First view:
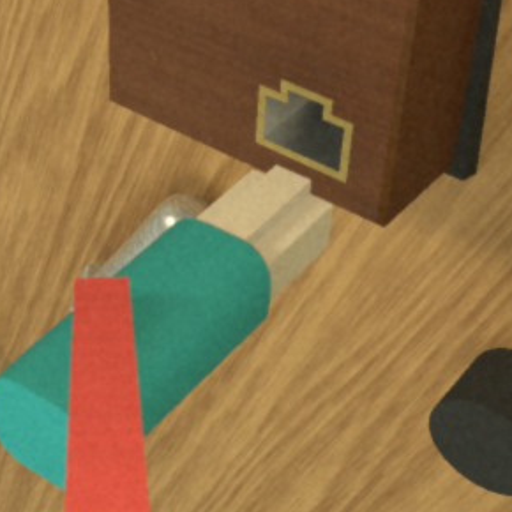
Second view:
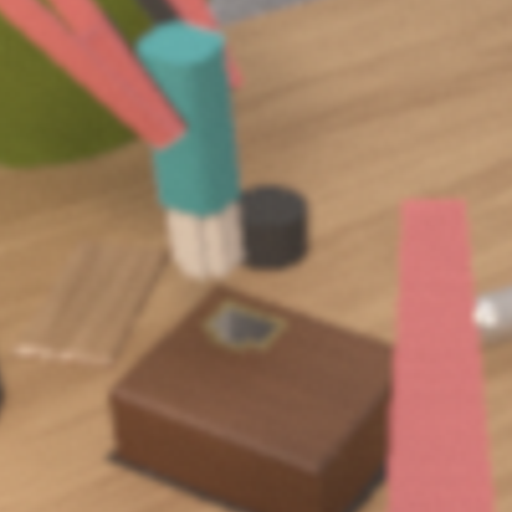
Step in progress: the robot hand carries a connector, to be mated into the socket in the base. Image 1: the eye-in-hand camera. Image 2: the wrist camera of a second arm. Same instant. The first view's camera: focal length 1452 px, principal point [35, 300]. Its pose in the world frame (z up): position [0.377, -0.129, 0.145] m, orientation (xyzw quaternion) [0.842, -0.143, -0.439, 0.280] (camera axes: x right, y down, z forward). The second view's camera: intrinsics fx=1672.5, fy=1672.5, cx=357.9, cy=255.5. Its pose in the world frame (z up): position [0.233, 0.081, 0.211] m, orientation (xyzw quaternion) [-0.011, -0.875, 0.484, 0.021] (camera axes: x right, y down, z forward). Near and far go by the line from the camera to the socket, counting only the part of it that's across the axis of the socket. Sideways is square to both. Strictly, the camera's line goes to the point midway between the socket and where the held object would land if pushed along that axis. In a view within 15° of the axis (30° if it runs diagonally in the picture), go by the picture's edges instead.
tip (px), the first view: [291, 206]
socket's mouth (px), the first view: [302, 133]
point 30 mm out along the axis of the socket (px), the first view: [161, 249]
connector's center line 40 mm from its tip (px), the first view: [89, 390]
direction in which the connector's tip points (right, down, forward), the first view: [0.65, -0.54, 0.54]
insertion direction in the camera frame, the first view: [0.67, -0.53, 0.52]
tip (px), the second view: [208, 261]
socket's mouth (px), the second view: [244, 325]
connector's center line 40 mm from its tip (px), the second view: [186, 84]
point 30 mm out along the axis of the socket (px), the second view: [234, 202]
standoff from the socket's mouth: 13 mm
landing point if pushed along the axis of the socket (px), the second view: [213, 314]
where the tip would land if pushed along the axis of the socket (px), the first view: [350, 155]

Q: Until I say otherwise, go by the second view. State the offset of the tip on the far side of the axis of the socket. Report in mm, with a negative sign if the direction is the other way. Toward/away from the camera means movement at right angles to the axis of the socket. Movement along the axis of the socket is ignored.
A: 4

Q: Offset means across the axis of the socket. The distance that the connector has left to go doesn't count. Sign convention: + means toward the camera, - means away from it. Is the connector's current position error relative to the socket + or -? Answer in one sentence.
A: The error is -.

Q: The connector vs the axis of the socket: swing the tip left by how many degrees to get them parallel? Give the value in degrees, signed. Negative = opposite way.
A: 1

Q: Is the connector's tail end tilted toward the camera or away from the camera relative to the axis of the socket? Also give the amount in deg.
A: away, 1 deg

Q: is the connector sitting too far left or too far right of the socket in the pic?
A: too far left

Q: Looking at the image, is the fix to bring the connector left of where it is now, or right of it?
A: The fix is to bring it right.

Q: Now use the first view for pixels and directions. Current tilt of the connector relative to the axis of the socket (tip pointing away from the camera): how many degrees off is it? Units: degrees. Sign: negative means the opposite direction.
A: 1

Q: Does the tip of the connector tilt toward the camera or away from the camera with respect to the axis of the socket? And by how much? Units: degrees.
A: away, 1 deg
